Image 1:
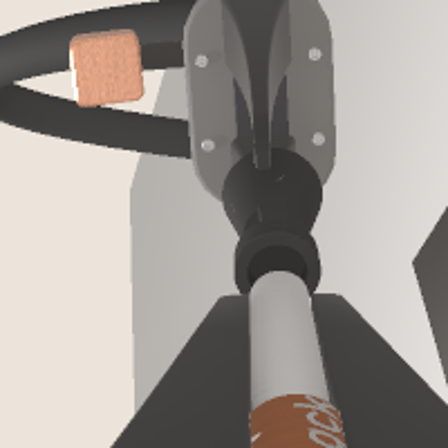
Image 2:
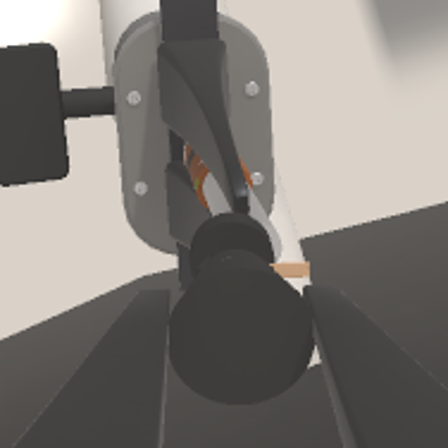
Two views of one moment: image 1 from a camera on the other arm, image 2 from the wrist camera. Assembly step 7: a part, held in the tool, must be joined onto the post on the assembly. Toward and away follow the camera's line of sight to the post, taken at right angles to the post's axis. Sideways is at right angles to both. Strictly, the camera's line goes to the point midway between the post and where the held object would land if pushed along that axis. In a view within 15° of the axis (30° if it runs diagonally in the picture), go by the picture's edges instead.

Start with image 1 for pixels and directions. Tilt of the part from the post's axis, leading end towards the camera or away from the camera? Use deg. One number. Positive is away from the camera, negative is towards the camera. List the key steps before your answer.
Leading end at (277, 272)
30 mm back along its center line: (274, 221)
If it were straight, that would be at (272, 231)
The difference has a component of 9.9 px towards the camera
At about 3.88 px/mm, that's 9.9 / 3.88 = 2.6 mm
Its tail end leans asin(2.6 / 30) = 5° that way, so its leading end points away from the camera
So: 5
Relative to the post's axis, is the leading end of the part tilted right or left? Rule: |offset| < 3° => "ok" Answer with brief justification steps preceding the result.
Leading end at (277, 272)
30 mm back along its center line: (274, 221)
If it were straight, that would be at (272, 231)
The difference has a component of 2.5 px right
At about 4.06 px/mm, that's 2.5 / 4.06 = 0.6 mm
Its tail end leans asin(0.6 / 30) = 1° that way, so its leading end points left
So: ok
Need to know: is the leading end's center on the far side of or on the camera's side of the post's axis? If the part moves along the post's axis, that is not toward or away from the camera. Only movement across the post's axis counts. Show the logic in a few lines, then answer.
Image 1: leading end at (277, 272), post at (279, 298)
Image 2: leading end at (231, 251), post at (254, 249)
Let g be the gap along the axis, d the offset away from image 1's camera, and s the offset to the right in image 1
s ≈ 0.3 mm
In image 1 it looks 5.6 mm out along the axis: 0.37 g - 0.93 d = 5.6
In image 2 it looks -2.0 mm out along the axis: 0.34 g + 0.45 d + 0.83 s = -2.0
Solving: g = 0.9 mm, d = -5.7 mm
So: camera's side
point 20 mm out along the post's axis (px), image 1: (275, 267)
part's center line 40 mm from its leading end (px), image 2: (239, 319)
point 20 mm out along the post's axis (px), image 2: (268, 277)
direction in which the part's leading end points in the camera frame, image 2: [0.02, -0.18, 0.98]
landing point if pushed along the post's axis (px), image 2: (230, 249)
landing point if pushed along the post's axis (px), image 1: (277, 274)
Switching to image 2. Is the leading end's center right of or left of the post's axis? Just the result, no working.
left
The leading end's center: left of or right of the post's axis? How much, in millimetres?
left, 5.2 mm
